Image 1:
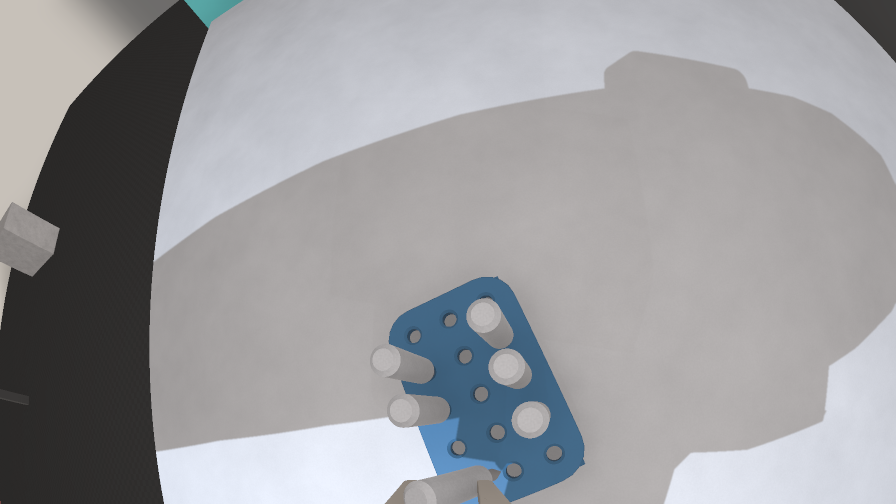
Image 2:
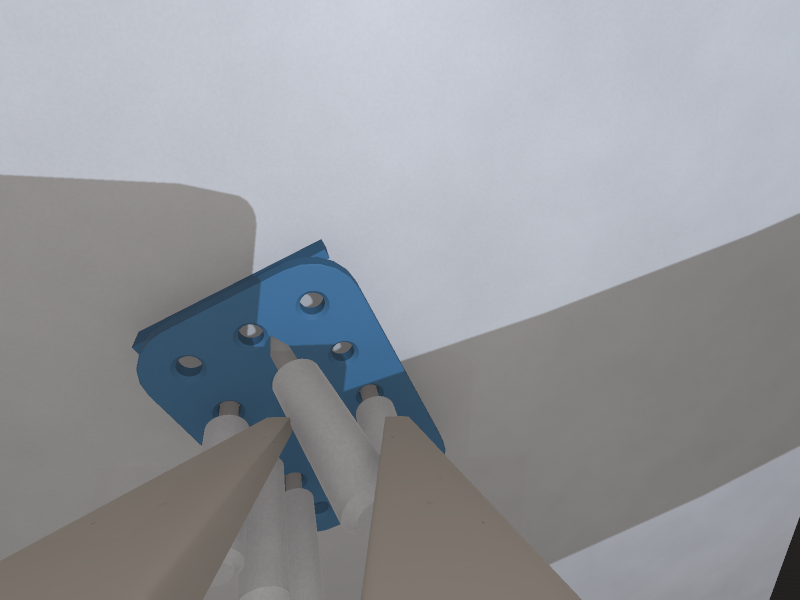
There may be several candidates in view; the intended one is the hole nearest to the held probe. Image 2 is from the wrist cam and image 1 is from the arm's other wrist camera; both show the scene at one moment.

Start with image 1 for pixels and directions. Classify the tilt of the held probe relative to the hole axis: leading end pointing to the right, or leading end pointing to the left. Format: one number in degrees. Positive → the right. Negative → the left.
15

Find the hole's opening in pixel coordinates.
(513,471)

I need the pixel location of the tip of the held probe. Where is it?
(500,471)

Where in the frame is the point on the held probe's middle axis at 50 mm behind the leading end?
(440,492)

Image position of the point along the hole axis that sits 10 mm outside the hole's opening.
(510,475)

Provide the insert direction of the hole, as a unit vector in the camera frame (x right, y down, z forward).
[0.26, 0.37, 0.89]

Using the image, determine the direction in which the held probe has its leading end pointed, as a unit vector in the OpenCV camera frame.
[0.51, 0.34, 0.79]

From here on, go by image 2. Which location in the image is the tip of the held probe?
(271,337)

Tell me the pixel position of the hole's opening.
(250,337)

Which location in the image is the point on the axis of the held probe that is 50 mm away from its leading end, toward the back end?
(344,460)

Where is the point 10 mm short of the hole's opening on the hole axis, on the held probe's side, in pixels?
(249,357)

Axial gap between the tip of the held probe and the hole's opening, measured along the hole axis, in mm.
1.6 mm

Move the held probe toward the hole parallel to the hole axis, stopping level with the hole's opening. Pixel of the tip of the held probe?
(271,334)

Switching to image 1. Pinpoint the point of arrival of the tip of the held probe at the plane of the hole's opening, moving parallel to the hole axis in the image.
(500,471)
